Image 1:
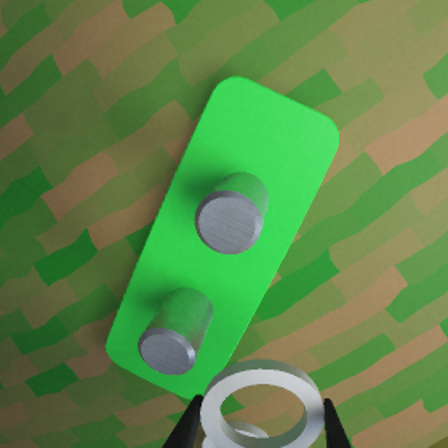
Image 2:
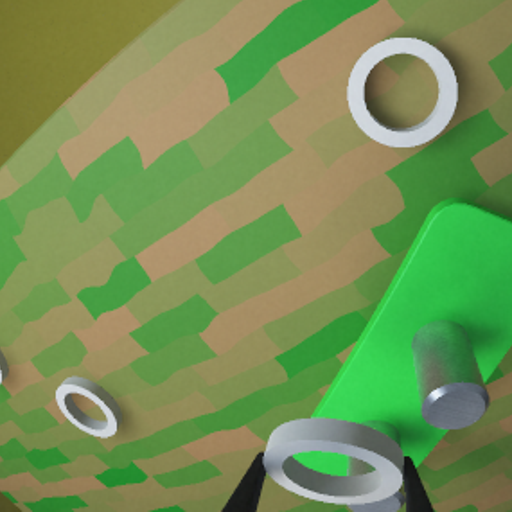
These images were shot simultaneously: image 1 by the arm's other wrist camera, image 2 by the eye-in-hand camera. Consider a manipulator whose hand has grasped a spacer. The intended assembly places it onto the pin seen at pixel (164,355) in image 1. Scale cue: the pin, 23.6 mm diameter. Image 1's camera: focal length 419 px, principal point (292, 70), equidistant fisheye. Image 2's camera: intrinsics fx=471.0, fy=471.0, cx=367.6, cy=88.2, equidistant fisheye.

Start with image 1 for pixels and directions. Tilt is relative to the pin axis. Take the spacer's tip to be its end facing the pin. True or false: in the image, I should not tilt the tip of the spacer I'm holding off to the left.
True
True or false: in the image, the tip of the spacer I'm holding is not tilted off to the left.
False
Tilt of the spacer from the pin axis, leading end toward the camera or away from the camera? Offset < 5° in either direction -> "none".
Away
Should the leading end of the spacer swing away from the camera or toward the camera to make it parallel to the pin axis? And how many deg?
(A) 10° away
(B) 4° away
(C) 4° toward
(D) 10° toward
D
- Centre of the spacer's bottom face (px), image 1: (262, 406)
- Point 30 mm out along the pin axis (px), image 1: (140, 400)
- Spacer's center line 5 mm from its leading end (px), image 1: (262, 414)
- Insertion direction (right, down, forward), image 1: [0.00, 0.08, 1.00]
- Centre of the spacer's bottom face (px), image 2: (335, 454)
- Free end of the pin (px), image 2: (456, 410)
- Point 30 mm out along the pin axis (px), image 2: (472, 475)
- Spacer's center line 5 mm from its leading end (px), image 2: (333, 467)
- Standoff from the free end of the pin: 22 mm
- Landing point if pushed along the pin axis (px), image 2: (339, 406)
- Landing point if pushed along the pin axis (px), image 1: (266, 370)
